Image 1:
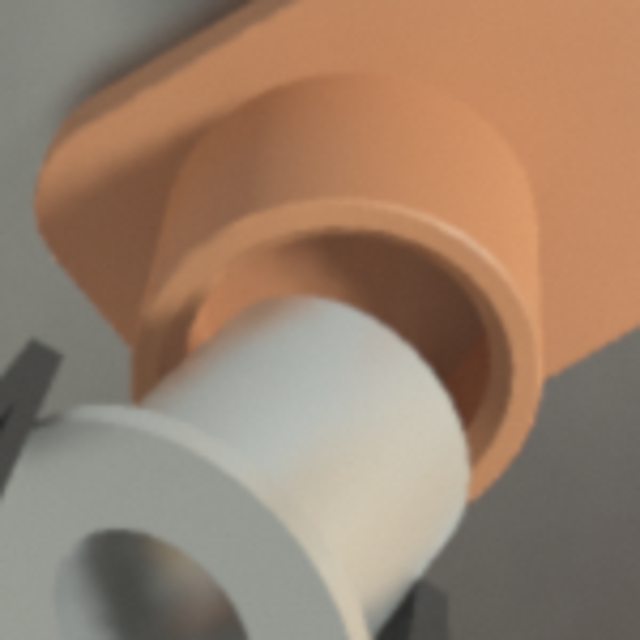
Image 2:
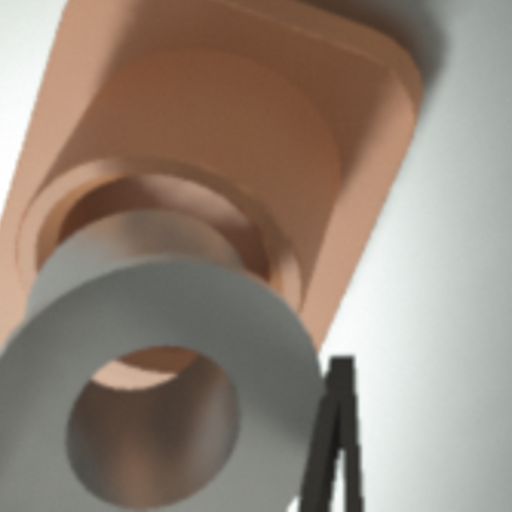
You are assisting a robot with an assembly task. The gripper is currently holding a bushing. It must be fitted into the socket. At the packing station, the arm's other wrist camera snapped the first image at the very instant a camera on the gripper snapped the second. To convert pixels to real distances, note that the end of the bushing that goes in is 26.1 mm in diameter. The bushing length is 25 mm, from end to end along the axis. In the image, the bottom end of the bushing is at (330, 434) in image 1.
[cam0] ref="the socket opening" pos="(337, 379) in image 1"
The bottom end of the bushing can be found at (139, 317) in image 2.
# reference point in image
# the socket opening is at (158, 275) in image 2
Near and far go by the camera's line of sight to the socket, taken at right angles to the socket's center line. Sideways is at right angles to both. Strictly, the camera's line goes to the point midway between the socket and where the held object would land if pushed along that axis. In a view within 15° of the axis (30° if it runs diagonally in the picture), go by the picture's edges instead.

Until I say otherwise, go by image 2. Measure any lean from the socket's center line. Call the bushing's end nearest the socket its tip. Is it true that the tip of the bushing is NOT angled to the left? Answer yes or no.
no
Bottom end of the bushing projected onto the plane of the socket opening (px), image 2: (158, 275)

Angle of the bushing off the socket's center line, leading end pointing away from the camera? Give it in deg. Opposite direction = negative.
23

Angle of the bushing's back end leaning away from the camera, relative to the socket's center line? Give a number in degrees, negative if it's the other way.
-23
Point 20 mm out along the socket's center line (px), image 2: (103, 398)
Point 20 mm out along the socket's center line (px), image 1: (321, 537)
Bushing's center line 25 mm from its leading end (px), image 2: (154, 425)
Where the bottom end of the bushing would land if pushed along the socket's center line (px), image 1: (336, 380)
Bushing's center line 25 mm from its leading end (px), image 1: (155, 629)

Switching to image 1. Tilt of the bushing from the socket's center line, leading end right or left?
Right

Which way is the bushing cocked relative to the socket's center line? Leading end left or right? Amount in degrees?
Right, 27°
